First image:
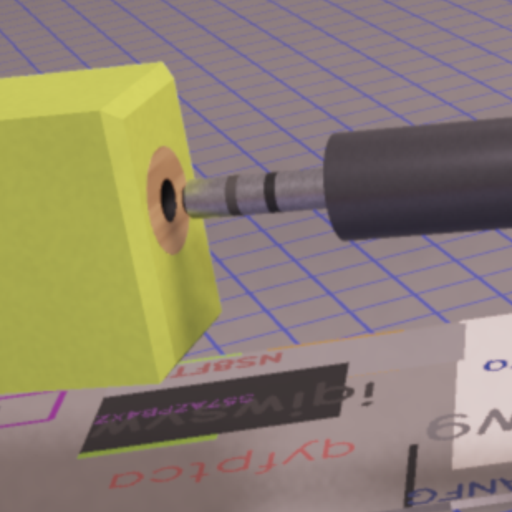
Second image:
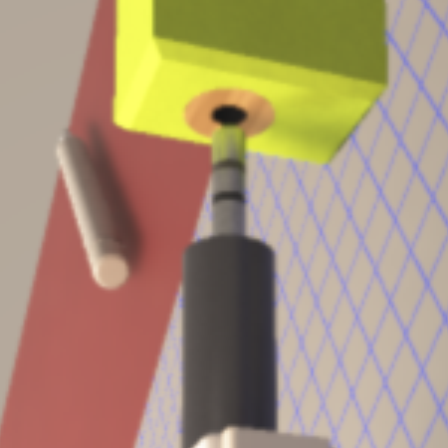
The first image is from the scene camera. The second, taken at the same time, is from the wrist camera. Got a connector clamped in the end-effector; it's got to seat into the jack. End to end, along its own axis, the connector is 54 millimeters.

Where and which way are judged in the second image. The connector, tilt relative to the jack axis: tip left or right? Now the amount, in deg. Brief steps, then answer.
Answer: Tip at (228, 131)
30 mm back along its center line: (229, 409)
If it were straight, that would be at (228, 409)
The difference has a component of 0.7 px right
At about 10.41 px/mm, that's 0.7 / 10.41 = 0.1 mm
Its tail end leans asin(0.1 / 30) = 0° that way
=> 0°
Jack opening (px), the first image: (168, 200)
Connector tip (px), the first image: (186, 199)
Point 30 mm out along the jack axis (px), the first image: (503, 171)
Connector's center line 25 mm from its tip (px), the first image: (466, 176)
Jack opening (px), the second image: (229, 115)
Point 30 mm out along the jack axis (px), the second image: (229, 391)
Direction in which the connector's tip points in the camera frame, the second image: [0.00, -0.97, 0.25]
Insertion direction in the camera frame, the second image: [0.00, -0.97, 0.25]
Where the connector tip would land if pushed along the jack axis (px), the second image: (228, 116)
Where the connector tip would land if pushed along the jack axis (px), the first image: (167, 201)

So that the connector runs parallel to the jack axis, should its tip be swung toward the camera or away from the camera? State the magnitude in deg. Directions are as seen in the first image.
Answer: 0°
